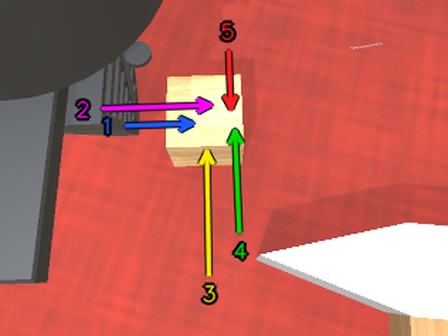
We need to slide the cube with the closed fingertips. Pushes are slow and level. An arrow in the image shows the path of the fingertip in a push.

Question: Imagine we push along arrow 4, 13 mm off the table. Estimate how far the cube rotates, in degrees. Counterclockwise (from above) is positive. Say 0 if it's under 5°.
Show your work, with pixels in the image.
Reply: The push goes from (239, 231) to (235, 131).
In the image, it goes mostly up.
The center of mass is at (205, 122).
The push's line passes right of the center of mass.
Pushing up, right of the center of mass, turns it counterclockwise.
Answer: 28
